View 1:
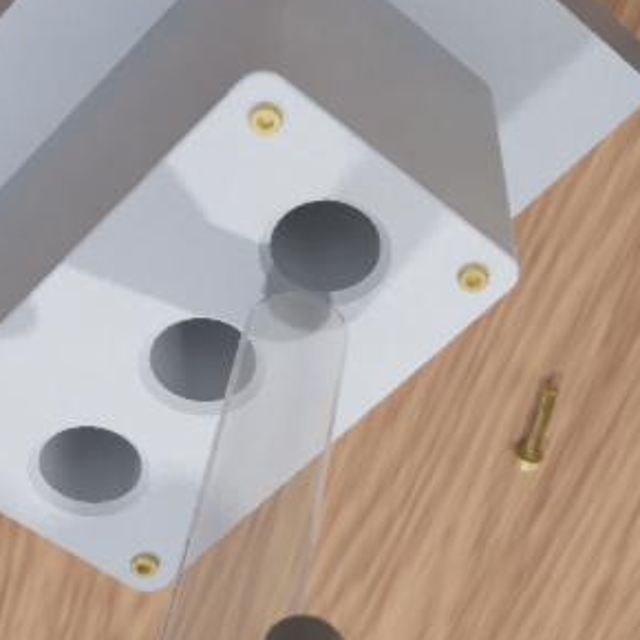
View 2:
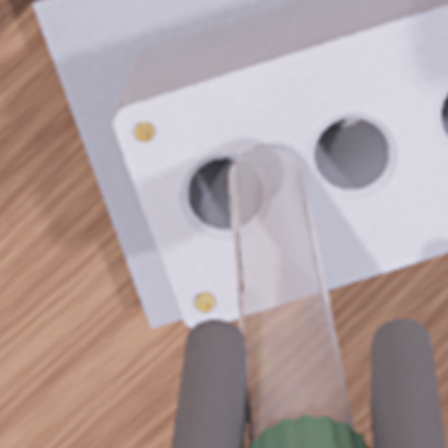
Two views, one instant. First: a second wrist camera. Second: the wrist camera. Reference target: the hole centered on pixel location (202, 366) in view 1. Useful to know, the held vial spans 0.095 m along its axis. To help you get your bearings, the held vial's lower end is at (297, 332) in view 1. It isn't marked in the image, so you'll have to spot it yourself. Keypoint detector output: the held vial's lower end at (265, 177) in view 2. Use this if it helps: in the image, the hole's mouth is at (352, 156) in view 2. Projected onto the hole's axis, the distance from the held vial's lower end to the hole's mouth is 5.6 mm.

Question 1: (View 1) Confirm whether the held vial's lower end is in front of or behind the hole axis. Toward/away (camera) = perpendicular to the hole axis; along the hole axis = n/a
In front

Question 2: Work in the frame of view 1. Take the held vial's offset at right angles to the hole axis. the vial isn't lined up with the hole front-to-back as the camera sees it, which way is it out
forward, toward the camera

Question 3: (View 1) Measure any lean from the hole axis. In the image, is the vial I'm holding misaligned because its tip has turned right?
Yes

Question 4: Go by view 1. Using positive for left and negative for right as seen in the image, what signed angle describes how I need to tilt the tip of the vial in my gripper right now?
6.5°

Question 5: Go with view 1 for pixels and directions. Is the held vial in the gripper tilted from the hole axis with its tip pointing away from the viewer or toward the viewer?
Away

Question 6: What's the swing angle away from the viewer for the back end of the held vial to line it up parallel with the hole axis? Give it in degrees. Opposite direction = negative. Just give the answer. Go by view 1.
4.0
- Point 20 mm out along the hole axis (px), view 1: (194, 462)
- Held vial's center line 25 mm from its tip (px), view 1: (272, 443)
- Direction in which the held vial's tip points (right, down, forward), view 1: [0.03, -0.55, 0.84]
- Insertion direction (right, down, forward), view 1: [-0.07, -0.62, 0.79]
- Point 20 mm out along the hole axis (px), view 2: (361, 193)
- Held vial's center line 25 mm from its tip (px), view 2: (275, 244)
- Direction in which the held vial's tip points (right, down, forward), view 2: [-0.09, -0.30, 0.95]
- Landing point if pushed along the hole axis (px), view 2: (265, 167)
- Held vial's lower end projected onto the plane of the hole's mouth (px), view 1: (298, 306)

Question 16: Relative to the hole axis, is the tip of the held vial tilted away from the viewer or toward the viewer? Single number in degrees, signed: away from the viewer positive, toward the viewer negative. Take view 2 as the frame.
-7.3

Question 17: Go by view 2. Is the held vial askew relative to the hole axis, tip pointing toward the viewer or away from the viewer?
Toward

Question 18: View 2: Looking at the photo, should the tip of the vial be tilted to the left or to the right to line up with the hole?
To the right.

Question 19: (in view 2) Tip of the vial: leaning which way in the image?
Left
